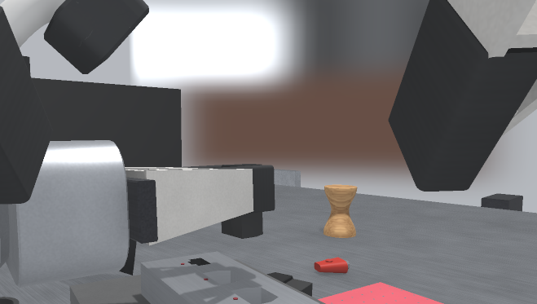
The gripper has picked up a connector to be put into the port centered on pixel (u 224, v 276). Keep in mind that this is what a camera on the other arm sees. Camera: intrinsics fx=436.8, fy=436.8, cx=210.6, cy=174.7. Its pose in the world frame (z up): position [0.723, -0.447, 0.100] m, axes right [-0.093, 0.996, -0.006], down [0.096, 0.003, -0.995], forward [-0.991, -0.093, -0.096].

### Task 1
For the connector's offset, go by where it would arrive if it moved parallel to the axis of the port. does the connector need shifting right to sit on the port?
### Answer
no
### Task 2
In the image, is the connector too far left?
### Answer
No
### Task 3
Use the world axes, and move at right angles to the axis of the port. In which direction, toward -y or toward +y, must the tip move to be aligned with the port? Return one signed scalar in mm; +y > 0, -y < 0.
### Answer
-8.9
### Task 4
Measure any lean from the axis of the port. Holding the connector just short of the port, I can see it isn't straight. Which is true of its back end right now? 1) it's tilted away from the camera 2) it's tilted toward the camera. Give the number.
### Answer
1
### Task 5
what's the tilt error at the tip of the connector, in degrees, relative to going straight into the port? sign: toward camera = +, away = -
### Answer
+2°
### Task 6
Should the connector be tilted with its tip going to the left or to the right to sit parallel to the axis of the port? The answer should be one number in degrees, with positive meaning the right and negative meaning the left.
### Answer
-2
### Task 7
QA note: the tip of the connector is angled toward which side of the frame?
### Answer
Right
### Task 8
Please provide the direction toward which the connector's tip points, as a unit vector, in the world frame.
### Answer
[0.04, 0.03, -1.00]
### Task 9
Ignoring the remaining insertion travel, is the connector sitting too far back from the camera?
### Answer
Yes.
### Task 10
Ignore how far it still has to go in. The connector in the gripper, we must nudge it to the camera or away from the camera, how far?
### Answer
To the camera, 6.1 mm.
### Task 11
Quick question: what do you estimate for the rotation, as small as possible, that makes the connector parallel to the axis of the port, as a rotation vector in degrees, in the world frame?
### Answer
[-2, 2, 0]
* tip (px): (243, 234)
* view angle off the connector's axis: 79 degrees
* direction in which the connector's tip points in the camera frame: [0.03, 1.00, 0.05]
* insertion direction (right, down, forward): [0.01, 1.00, 0.10]
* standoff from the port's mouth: 19.0 mm
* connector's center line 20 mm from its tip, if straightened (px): (243, 193)
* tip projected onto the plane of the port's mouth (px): (243, 272)
